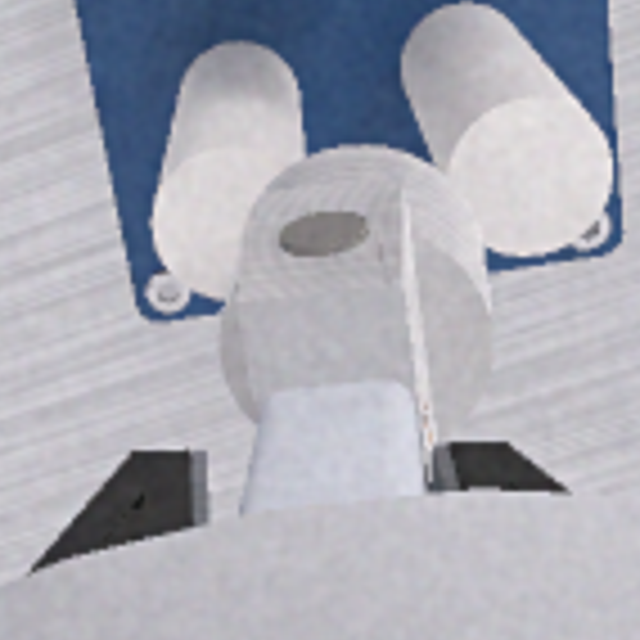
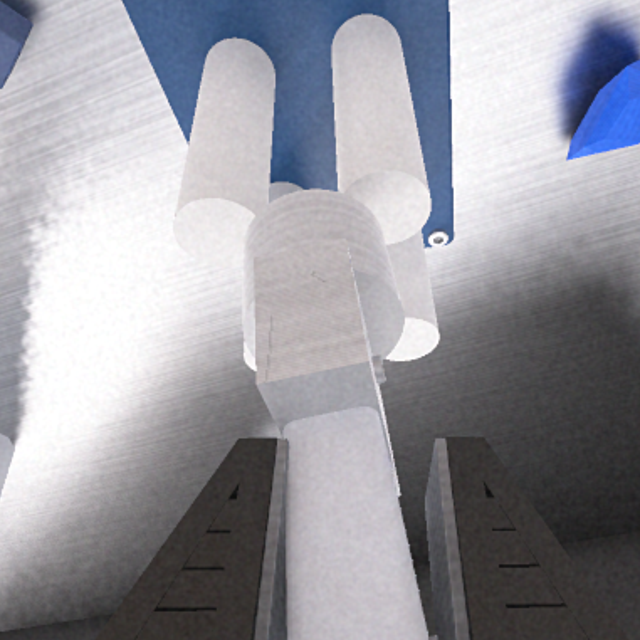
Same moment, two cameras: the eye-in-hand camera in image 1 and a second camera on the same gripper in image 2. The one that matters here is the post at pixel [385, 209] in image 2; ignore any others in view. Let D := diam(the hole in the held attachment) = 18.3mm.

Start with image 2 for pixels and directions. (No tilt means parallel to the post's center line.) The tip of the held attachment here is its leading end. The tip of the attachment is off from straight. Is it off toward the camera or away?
away

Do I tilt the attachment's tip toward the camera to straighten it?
Yes.

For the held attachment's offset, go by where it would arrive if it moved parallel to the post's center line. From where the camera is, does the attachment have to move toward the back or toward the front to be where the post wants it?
back

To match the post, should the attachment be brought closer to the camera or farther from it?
Farther

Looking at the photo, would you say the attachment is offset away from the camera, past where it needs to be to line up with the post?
No

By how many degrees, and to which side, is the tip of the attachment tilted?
5° to the left

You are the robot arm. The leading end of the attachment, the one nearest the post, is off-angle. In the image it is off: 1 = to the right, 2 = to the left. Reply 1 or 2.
2

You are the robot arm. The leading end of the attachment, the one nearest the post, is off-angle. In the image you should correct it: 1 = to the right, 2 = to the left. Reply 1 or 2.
1

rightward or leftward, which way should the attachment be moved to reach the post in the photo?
rightward

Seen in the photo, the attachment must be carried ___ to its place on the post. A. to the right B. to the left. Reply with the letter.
A

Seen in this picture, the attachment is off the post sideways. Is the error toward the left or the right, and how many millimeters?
Toward the left, 12.9 mm
